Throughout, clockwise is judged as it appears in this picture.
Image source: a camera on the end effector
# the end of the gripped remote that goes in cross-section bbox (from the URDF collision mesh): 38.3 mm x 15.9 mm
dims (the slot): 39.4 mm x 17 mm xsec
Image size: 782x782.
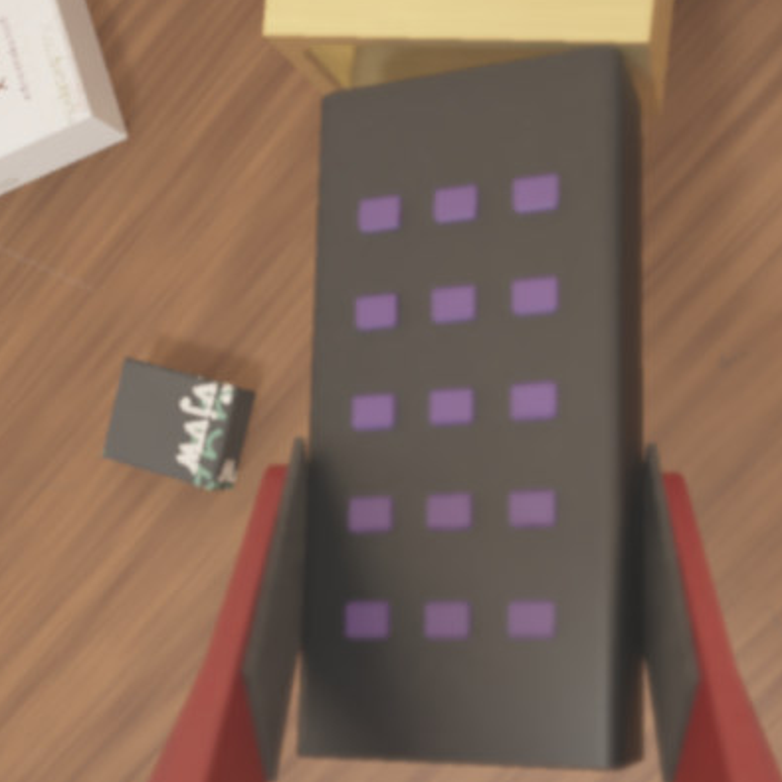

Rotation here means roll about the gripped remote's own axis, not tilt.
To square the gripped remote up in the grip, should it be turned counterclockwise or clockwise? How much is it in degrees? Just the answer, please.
clockwise, 19.2°
